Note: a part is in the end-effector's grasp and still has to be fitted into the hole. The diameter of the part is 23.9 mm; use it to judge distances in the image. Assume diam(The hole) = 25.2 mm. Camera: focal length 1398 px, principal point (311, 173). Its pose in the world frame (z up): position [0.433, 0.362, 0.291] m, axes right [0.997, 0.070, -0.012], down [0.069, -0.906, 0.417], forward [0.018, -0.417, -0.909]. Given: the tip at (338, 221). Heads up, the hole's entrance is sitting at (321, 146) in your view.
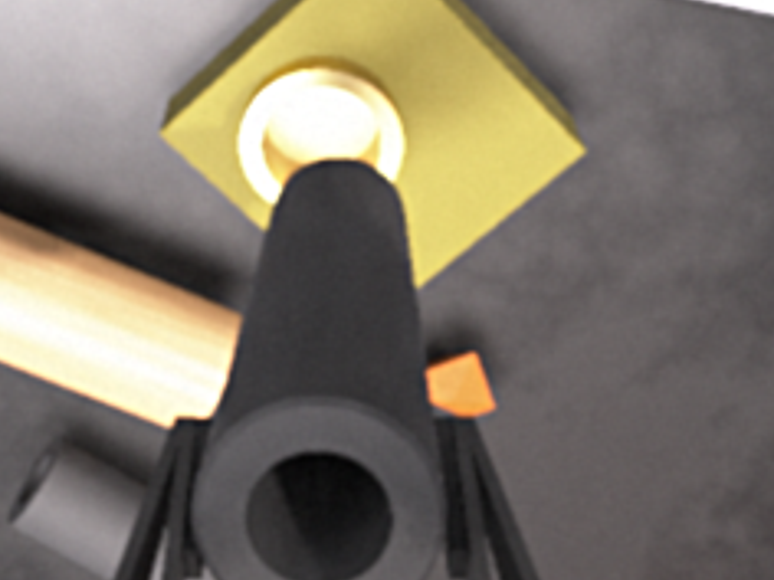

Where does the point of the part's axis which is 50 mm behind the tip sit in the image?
(333, 305)
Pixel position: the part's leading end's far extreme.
(337, 287)
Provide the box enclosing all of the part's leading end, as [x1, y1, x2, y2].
[271, 155, 406, 286]
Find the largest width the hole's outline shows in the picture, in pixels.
123 px
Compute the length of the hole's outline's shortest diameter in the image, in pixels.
112 px
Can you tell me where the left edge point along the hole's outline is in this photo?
(259, 146)
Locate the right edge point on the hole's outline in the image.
(382, 146)
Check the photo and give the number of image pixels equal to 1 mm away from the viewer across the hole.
4.5
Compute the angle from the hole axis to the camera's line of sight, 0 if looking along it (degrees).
24 degrees
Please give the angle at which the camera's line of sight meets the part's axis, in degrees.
14 degrees
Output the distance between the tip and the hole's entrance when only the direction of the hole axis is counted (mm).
41.9 mm
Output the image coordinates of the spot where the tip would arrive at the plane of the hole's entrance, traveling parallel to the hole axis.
(337, 129)
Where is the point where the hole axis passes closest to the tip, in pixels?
(319, 240)
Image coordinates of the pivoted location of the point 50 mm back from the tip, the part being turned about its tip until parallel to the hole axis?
(340, 378)
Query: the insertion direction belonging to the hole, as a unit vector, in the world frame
[0.00, 0.00, -1.00]
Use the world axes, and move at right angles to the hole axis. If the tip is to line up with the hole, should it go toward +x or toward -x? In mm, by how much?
-x, 3.0 mm
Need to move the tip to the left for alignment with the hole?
Yes
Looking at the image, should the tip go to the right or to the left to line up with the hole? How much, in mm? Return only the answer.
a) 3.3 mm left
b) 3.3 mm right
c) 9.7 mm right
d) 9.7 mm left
a
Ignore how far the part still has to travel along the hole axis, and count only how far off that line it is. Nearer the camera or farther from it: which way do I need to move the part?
Farther from it.
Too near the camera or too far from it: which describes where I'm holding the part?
Too near the camera.
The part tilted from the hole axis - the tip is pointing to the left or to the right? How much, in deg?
Right, 1 degree
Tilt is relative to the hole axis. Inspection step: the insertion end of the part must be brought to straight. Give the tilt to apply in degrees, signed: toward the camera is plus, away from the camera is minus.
13°
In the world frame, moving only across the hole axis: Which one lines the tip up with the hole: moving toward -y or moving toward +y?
-y
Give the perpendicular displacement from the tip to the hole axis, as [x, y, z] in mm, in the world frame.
[-3.0, -4.0, 0.0]
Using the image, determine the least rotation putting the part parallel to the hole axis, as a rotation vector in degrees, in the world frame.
[13, 2, 0]
